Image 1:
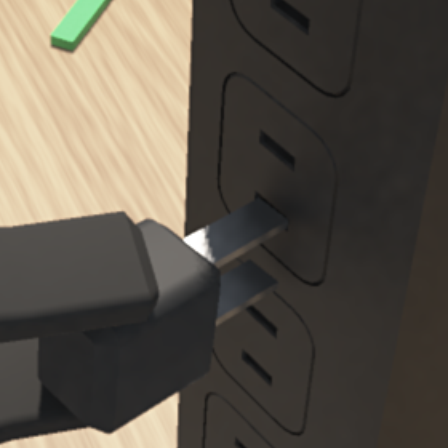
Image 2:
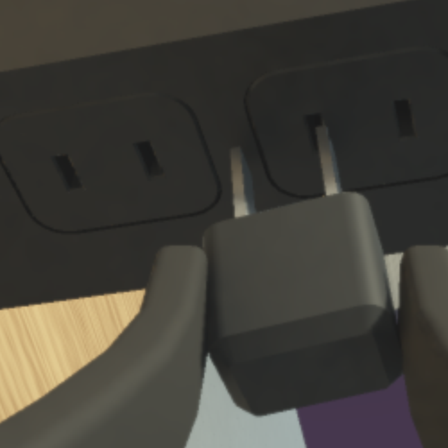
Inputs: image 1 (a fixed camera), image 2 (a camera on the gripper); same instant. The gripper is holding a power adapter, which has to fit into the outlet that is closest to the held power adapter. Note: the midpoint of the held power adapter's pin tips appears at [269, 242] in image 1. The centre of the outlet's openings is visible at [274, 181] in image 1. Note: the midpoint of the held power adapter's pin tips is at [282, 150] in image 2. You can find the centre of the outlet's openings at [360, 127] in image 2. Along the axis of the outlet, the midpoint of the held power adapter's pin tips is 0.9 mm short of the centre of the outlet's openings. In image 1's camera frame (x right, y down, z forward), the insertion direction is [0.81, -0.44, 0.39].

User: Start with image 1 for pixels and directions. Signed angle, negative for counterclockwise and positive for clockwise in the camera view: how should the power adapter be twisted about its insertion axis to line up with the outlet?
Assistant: 2°
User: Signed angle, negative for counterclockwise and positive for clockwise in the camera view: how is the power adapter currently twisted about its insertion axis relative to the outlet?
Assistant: -2°
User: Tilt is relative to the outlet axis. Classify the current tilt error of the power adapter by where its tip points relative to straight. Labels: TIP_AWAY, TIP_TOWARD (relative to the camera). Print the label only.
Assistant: TIP_AWAY
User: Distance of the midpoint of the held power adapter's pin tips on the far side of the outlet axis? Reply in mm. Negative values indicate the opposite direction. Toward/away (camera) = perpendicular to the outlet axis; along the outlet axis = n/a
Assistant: 9
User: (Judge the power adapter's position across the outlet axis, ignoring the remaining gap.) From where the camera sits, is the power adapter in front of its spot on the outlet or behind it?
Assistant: behind
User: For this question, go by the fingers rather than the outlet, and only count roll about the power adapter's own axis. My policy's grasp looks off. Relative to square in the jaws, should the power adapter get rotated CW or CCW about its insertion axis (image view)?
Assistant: CW
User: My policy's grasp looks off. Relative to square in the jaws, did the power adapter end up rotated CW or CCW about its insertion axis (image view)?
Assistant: CCW
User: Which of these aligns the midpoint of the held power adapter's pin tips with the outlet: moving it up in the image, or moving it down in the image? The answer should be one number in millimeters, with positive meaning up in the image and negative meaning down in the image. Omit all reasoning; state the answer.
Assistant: 8
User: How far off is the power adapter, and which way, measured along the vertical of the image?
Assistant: 8 mm toward the bottom
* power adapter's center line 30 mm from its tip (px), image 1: [118, 330]
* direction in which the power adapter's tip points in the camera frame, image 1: [0.78, -0.40, 0.49]
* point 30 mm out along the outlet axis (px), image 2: [368, 283]
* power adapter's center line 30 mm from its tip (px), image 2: [303, 312]
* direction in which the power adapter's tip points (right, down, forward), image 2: [-0.10, -0.72, 0.69]
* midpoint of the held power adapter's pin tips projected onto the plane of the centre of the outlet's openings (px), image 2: [283, 146]
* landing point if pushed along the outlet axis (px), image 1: [274, 240]
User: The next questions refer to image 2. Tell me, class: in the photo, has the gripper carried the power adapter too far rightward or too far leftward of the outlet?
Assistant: It has carried it too far leftward.
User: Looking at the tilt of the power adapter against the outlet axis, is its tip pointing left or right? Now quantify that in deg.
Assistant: left, 6°
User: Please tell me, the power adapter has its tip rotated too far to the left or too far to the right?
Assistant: Too far to the left.
